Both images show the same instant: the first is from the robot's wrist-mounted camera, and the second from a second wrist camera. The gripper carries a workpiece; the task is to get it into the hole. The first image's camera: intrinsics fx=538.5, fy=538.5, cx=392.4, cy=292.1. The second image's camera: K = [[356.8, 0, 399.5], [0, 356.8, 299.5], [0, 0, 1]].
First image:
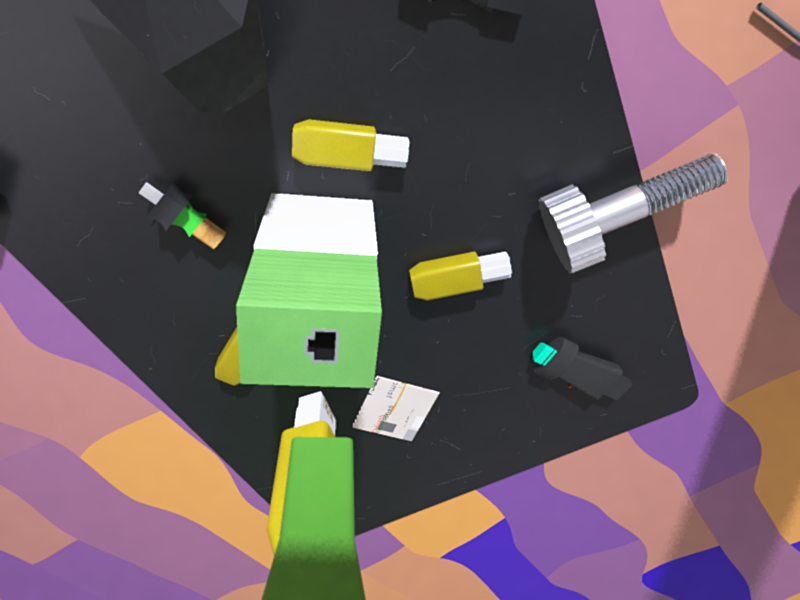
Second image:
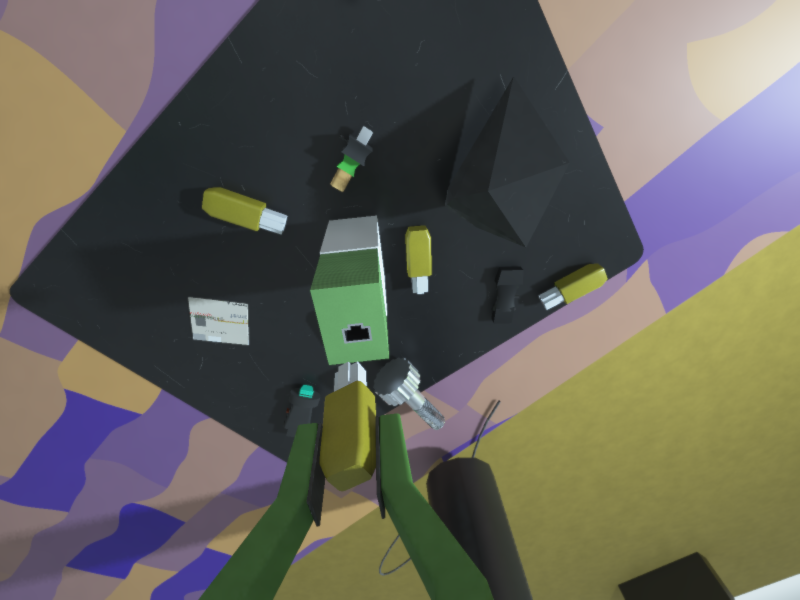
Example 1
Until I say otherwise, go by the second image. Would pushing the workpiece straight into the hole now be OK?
No. Tilt the workpiece's tail end 2 deg to the left, pivoting on its tip. Roll it 24 deg clockwise, as seen from its tail end. Move the workpiece 2.1 mm to the right and 0.5 mm away from the viewer. Then push it straight in.

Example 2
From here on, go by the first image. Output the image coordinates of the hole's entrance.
(324, 346)

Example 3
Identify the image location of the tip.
(317, 408)

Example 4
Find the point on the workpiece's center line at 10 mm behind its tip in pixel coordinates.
(315, 432)

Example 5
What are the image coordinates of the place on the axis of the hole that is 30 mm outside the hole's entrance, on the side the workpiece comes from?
(321, 409)

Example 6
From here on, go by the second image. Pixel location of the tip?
(350, 371)

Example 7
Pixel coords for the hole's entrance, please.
(357, 334)

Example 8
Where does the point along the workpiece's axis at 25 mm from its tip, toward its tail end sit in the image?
(350, 416)

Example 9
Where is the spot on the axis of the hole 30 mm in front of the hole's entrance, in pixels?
(354, 376)

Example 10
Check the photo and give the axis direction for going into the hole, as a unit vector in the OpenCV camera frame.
[-0.07, -0.52, 0.85]

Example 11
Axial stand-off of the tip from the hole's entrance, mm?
27.8 mm

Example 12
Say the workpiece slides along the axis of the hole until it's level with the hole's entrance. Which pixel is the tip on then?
(353, 333)

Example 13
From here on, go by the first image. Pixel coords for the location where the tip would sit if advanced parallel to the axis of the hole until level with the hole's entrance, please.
(321, 350)
